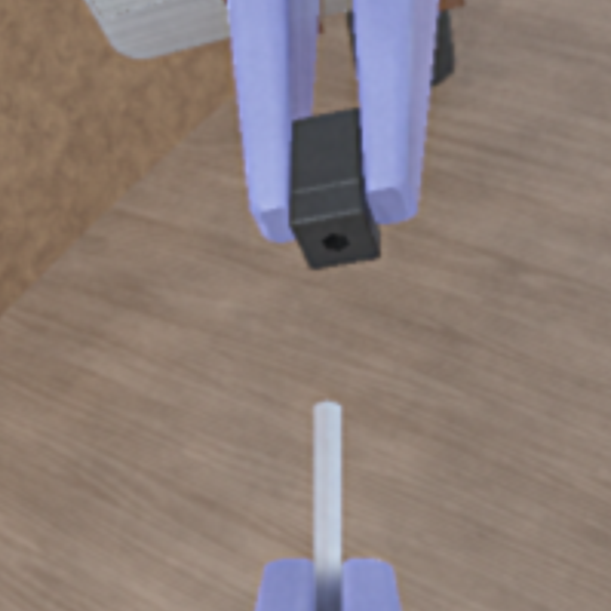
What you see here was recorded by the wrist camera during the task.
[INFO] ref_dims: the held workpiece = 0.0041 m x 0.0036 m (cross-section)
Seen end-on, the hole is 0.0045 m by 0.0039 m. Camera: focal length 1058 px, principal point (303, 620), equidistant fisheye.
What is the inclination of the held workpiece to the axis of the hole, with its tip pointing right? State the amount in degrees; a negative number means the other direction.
0

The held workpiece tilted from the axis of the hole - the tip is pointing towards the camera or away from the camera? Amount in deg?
0°

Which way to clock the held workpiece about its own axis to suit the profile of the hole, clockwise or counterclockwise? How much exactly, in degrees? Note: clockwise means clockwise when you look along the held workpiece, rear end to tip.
Can't tell exactly from this view: somewhere between 8° counterclockwise and 50° counterclockwise. I'd look again from closer, or from another side.

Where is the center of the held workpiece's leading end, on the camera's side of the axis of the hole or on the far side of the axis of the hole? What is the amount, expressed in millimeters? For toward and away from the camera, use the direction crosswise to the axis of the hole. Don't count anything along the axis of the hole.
6 mm to the far side

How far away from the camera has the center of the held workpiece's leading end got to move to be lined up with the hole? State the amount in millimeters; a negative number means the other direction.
-6

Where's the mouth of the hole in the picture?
(335, 242)

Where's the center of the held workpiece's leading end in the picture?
(327, 407)

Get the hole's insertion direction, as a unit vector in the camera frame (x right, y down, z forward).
[0.01, -0.94, 0.35]

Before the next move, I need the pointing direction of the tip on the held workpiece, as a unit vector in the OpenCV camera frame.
[0.01, -0.94, 0.35]

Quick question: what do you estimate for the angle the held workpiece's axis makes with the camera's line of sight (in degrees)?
58

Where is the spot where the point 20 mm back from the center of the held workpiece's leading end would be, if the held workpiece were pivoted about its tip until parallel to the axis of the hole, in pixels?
(327, 532)

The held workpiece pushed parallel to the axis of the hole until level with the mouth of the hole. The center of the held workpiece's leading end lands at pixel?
(327, 266)
